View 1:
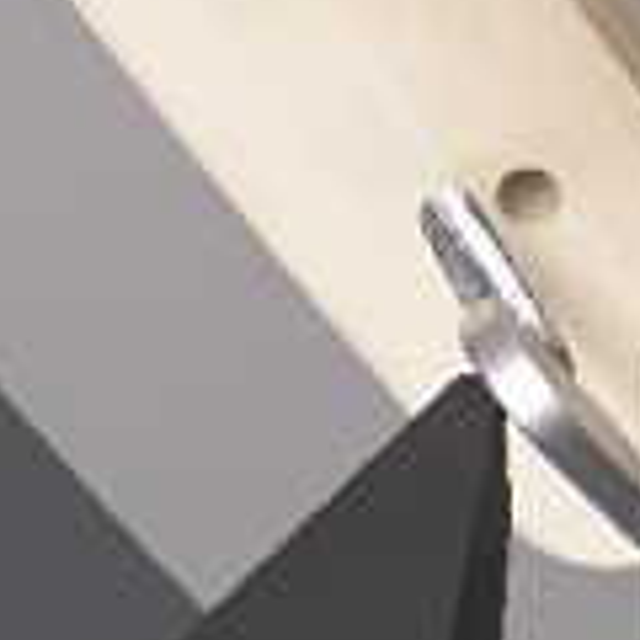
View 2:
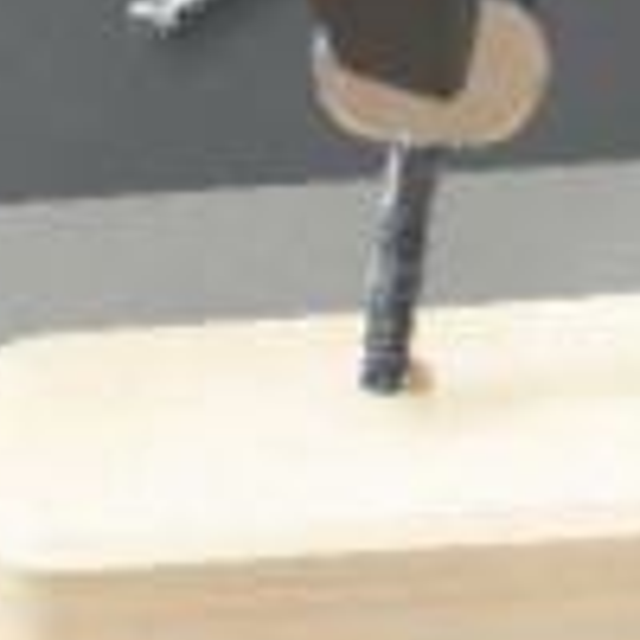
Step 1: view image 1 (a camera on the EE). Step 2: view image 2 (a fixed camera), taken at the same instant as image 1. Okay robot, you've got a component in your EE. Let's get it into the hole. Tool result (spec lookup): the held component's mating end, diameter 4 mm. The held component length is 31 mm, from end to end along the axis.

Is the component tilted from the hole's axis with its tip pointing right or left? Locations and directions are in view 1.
Left
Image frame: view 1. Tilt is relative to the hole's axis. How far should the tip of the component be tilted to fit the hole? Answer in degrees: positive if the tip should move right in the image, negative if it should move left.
+20°
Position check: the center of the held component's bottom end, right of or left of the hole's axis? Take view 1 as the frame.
Left
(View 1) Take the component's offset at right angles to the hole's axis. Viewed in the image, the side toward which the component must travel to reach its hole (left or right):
Right
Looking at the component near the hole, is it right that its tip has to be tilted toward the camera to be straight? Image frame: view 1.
Yes
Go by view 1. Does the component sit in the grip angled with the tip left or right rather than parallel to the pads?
Left
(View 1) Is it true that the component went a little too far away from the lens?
Yes
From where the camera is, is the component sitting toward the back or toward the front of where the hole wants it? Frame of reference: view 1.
back
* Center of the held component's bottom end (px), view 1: [448, 214]
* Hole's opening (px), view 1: [529, 196]
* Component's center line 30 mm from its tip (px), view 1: [603, 479]
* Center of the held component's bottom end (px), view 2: [379, 389]
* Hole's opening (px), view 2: [409, 376]
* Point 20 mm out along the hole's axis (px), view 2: [406, 160]
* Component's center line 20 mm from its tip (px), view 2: [419, 131]
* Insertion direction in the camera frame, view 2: [0.10, 0.79, 0.61]
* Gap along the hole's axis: 2.3 mm
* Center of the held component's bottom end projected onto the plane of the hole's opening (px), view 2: [380, 413]
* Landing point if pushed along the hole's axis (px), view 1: [452, 197]
